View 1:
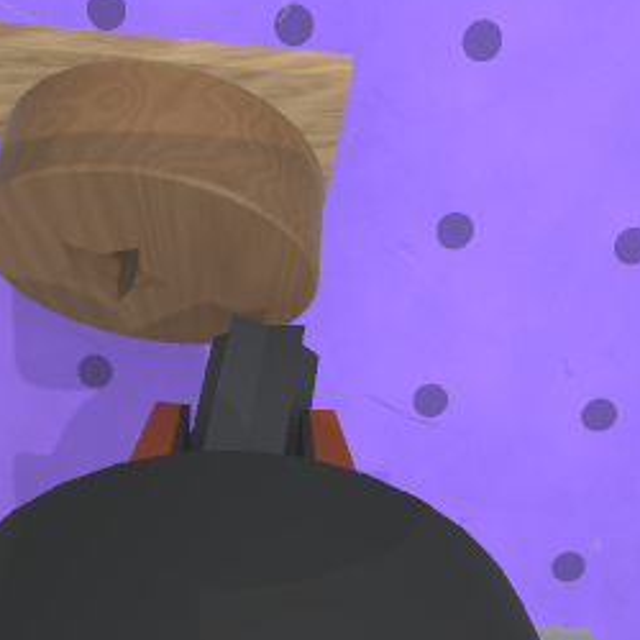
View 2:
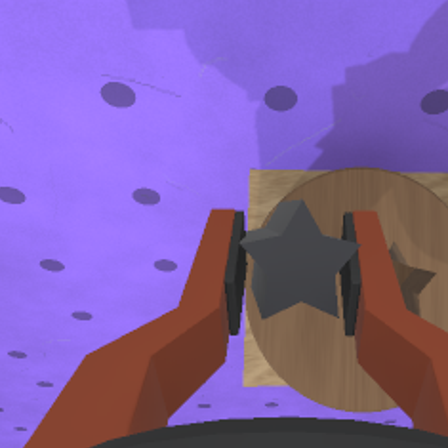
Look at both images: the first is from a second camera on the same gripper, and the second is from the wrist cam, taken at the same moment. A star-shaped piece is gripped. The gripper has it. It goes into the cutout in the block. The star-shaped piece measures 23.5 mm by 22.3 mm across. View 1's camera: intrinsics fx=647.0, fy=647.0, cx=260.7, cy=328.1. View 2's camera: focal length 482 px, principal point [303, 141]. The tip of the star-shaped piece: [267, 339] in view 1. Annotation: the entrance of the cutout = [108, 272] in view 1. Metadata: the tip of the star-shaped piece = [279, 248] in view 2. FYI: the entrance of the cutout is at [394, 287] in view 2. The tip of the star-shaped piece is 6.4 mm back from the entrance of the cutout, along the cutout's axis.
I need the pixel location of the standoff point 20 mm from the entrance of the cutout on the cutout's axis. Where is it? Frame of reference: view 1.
[88, 364]
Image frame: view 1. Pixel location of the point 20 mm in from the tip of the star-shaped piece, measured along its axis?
[249, 429]
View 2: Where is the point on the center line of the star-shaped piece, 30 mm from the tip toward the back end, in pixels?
[295, 259]
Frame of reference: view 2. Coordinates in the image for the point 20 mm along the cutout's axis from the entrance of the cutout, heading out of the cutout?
[416, 300]
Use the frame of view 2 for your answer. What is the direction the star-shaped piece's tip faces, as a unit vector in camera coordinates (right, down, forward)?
[-0.16, 0.14, 0.98]
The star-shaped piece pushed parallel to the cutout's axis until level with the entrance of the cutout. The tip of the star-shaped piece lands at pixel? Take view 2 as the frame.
[278, 246]
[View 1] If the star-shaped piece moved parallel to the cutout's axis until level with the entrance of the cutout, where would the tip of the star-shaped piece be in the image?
[269, 312]
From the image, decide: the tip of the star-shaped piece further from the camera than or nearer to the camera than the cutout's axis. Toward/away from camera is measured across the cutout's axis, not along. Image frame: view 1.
Further
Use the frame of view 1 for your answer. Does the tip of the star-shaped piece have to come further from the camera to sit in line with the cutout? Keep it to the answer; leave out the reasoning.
No
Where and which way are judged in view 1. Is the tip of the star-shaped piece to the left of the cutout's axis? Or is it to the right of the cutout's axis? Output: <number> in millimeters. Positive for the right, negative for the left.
34.4
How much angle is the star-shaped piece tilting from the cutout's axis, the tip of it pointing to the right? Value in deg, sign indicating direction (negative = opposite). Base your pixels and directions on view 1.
5
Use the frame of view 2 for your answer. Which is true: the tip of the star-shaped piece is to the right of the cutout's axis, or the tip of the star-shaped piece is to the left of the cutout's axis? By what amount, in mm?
Left, 33.1 mm
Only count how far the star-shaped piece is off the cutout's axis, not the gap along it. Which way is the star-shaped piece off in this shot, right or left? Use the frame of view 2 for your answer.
It's off to the left.
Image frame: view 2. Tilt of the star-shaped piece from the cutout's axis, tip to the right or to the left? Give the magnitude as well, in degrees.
Left, 5°
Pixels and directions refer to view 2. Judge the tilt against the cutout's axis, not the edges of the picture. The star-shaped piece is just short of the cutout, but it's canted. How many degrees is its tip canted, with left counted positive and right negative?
+5°
